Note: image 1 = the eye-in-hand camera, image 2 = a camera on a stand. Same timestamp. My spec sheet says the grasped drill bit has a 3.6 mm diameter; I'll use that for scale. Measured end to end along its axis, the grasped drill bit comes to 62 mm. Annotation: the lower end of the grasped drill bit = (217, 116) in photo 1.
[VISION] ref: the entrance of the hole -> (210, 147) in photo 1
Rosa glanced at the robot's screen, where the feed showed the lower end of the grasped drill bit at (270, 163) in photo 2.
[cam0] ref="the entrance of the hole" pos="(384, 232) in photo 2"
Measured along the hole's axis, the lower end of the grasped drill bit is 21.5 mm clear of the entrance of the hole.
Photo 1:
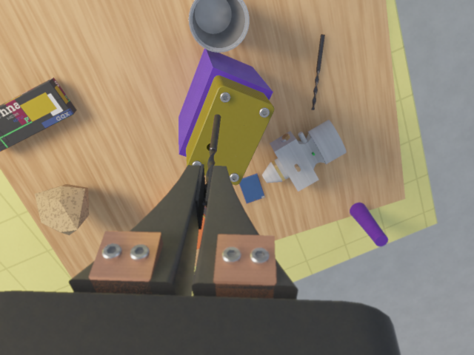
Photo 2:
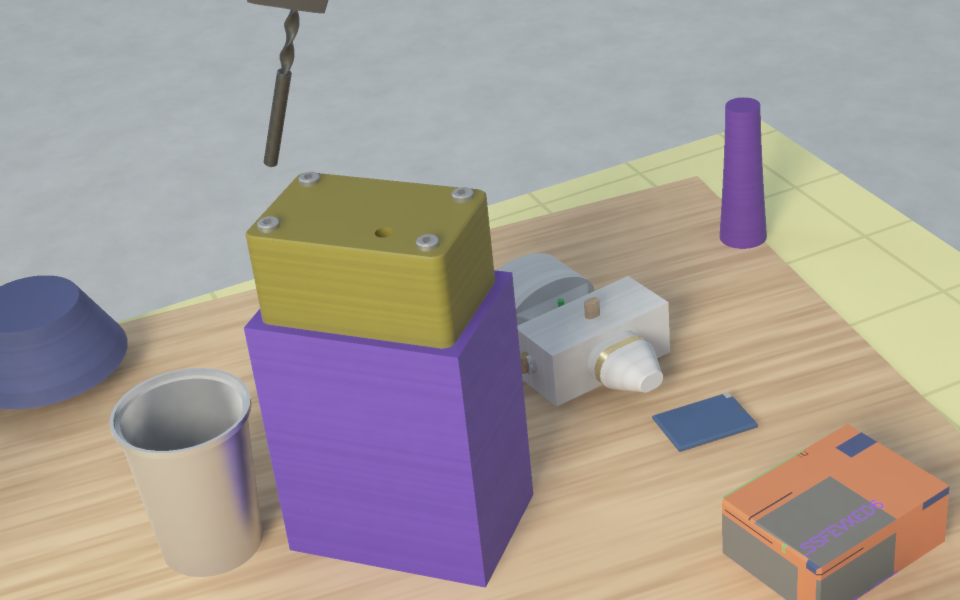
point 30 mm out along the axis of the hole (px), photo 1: (215, 168)
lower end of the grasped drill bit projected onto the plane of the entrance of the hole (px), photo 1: (214, 104)

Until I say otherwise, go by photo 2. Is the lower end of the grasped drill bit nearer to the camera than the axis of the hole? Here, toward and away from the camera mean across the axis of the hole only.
no
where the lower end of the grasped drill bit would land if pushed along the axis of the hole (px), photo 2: (284, 237)
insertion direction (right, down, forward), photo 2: [0.09, 0.84, 0.54]
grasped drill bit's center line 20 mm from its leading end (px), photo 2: (280, 98)

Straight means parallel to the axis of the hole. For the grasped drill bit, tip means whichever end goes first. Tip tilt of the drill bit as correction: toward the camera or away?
As correction, the tip should be tilted 12° toward the camera.
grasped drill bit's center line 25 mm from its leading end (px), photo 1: (213, 147)
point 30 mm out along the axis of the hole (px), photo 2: (369, 127)

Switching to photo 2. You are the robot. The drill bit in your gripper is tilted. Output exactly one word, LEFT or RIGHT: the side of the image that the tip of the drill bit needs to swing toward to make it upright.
RIGHT

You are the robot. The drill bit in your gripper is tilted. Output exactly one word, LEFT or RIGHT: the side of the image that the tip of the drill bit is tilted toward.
LEFT
